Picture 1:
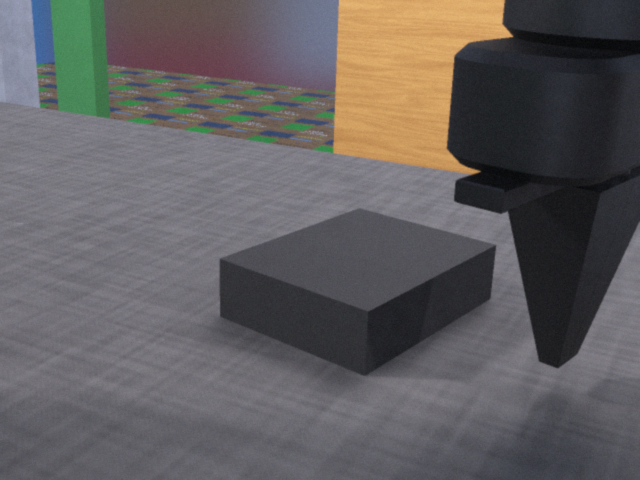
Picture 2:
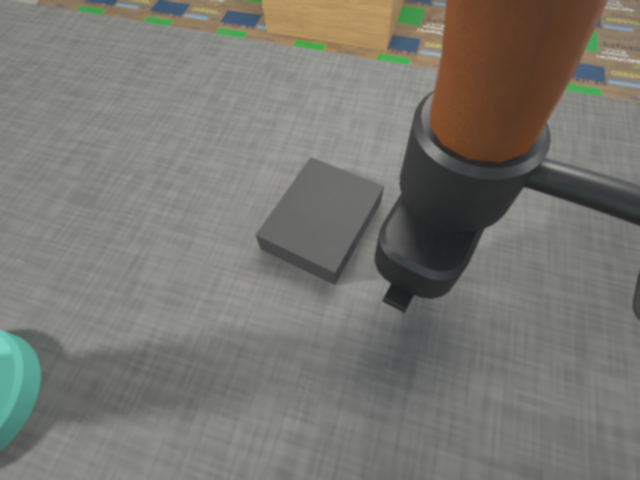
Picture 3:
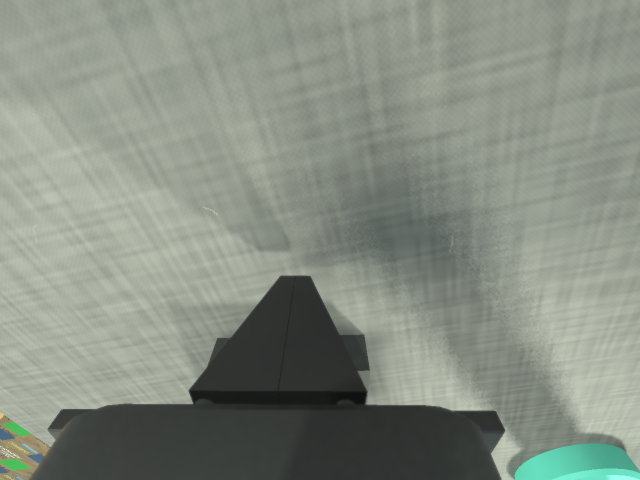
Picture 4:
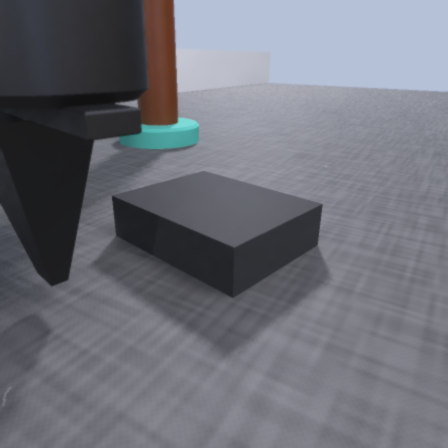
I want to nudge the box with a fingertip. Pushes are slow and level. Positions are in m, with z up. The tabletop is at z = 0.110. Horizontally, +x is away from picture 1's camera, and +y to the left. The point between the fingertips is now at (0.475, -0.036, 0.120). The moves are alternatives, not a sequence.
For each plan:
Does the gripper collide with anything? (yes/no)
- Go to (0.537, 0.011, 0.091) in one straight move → yes
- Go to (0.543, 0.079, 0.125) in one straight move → yes
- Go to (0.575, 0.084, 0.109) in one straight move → yes
